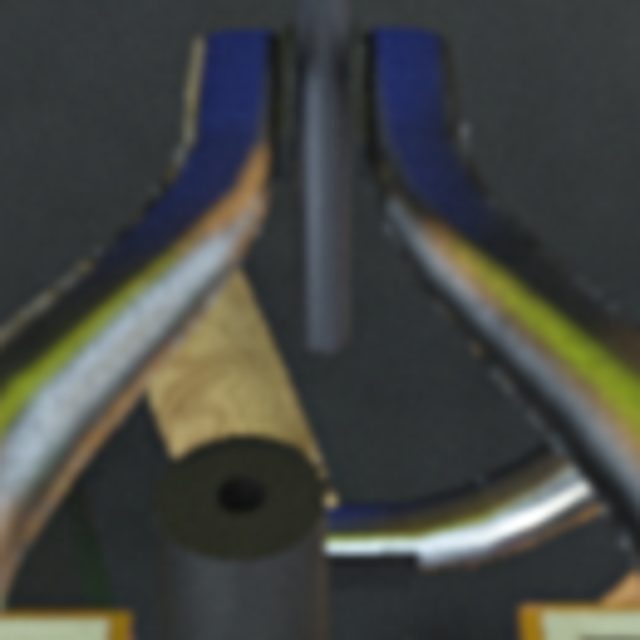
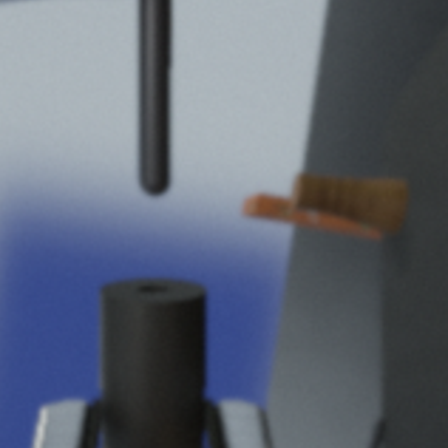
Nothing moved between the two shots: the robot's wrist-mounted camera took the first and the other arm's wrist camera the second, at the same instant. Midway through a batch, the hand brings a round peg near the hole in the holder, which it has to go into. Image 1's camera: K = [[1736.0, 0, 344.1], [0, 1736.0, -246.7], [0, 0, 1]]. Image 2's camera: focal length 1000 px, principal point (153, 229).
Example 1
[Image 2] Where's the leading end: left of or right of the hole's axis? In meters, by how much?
0.0003 m right
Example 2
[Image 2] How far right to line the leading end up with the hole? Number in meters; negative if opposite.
-0.0003
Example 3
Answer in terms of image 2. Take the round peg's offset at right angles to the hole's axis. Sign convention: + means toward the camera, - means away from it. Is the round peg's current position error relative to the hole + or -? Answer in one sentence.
The error is +.
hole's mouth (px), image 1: (241, 494)
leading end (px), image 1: (324, 348)
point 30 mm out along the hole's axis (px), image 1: (234, 217)
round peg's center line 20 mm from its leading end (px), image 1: (322, 157)
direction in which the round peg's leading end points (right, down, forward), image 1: [0.00, 0.94, 0.34]
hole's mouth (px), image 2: (153, 289)
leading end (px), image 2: (155, 196)
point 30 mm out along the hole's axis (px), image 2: (153, 82)
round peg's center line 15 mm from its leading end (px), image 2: (155, 85)
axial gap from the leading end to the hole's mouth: 0.0147 m
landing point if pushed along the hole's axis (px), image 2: (155, 301)
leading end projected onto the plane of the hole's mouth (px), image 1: (324, 478)
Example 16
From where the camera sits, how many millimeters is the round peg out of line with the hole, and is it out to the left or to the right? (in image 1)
7.7 mm, to the right
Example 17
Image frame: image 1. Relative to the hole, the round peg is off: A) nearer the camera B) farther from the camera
B
